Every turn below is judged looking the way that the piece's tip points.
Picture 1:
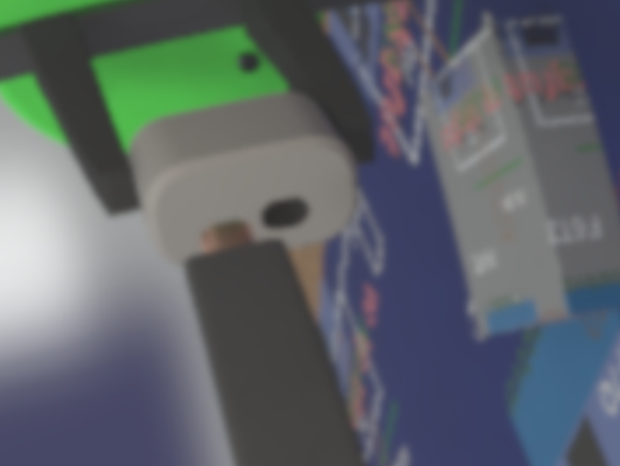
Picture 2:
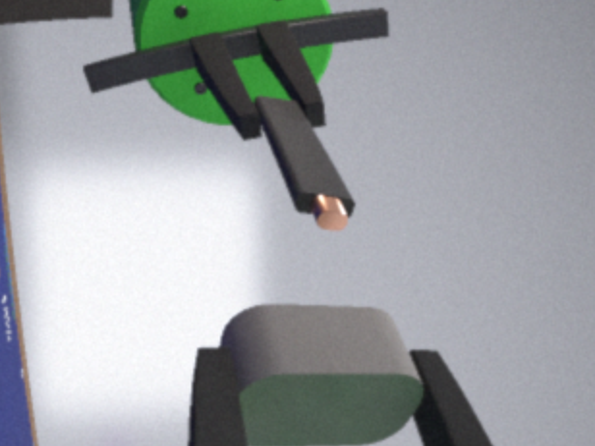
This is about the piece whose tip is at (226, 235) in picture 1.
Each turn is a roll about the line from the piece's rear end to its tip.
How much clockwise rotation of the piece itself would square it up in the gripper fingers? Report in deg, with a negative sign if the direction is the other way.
19
